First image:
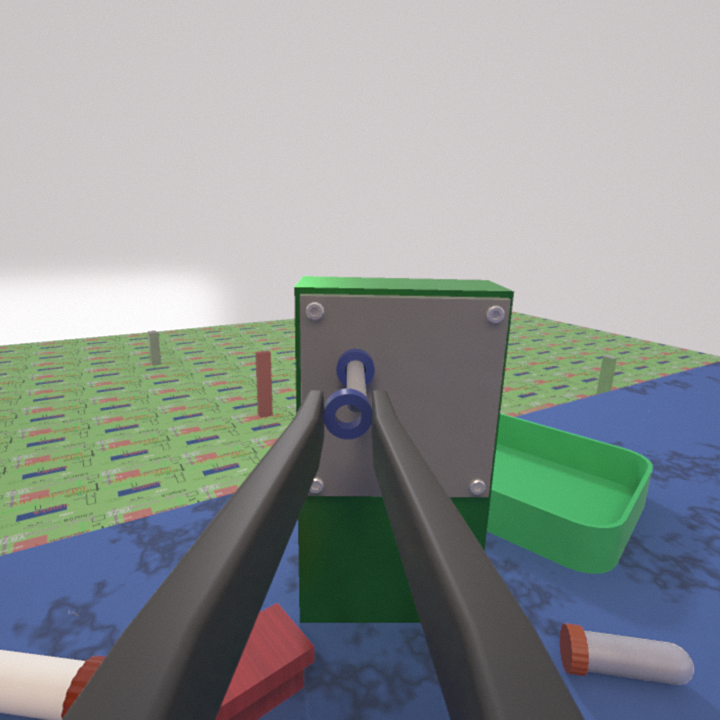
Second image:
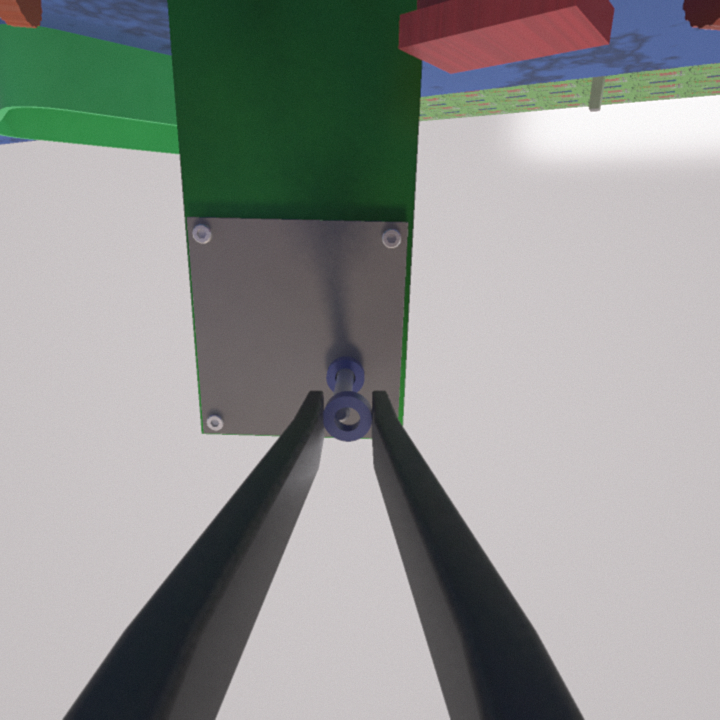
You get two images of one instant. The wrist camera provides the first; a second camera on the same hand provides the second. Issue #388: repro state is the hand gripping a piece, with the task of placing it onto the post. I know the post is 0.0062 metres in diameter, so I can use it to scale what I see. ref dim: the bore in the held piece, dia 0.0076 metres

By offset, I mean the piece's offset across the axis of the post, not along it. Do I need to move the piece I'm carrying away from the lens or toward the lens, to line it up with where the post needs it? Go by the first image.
I need to move it toward the lens.

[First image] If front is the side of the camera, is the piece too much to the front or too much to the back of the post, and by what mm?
Too much to the back, 1.2 mm.

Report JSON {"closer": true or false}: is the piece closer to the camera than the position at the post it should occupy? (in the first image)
{"closer": false}

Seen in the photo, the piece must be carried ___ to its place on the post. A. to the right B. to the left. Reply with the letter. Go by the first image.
A

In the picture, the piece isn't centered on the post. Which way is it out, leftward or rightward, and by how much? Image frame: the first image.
Leftward, 2.8 mm
